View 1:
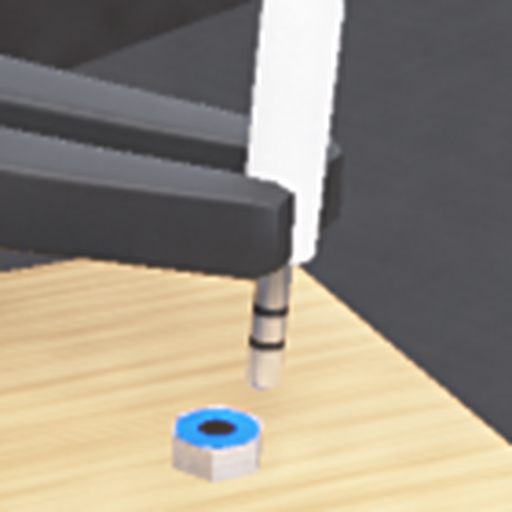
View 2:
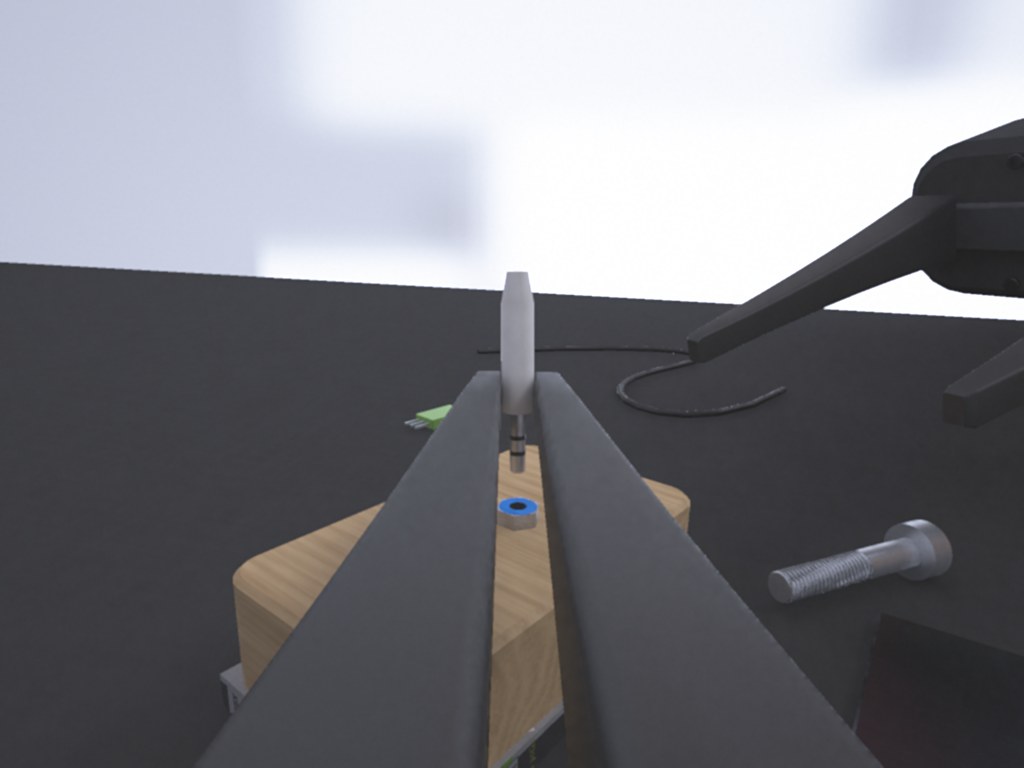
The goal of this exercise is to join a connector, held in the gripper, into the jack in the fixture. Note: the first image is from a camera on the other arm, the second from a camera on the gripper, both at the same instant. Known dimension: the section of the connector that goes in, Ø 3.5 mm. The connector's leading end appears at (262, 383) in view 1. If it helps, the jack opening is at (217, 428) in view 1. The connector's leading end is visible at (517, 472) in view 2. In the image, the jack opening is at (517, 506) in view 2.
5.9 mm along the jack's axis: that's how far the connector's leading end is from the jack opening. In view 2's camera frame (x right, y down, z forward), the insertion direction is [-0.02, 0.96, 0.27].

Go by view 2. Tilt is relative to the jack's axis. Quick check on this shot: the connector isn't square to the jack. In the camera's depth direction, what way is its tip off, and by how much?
Toward the camera, 3°
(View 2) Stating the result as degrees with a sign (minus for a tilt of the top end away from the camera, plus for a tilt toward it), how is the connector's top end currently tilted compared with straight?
-3°
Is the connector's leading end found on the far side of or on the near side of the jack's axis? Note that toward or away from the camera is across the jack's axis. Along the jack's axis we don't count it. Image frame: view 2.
Far side
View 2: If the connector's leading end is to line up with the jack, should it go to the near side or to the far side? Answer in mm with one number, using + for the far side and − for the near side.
-5
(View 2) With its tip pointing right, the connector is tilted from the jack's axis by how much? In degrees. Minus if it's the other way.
1
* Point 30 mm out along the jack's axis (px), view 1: (224, 137)
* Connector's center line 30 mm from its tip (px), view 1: (294, 82)
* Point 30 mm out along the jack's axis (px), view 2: (521, 371)
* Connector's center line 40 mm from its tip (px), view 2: (517, 288)
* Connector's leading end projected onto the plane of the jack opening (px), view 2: (517, 497)
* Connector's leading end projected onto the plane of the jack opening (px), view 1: (260, 437)
